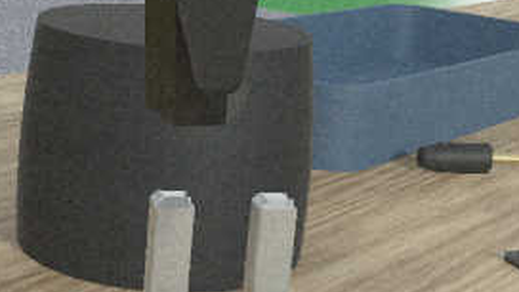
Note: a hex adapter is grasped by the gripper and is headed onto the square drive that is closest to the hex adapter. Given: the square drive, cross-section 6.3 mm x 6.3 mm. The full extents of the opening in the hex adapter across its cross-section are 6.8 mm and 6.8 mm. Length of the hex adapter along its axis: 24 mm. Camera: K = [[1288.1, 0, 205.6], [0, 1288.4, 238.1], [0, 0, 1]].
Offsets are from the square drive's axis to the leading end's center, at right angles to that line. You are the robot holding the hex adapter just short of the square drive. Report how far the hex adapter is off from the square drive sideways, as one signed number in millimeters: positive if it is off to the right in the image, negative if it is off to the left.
+3 mm

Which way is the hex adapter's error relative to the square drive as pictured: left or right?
Right

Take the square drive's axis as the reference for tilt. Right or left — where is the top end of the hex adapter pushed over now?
It is pushed over to the left.

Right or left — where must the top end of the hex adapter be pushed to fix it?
It must be pushed to the right.

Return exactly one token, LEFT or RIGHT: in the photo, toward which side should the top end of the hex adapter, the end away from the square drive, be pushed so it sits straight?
RIGHT

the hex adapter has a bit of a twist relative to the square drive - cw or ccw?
ccw

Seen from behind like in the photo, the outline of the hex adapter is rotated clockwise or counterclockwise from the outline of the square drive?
counterclockwise

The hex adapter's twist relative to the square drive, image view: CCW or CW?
CCW

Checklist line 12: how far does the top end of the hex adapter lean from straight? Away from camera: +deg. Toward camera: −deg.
-18°

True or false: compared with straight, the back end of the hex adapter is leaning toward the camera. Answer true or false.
true

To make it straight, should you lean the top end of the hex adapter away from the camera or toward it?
away

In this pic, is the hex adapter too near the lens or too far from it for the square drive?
Too near

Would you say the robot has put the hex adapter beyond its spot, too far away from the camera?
No
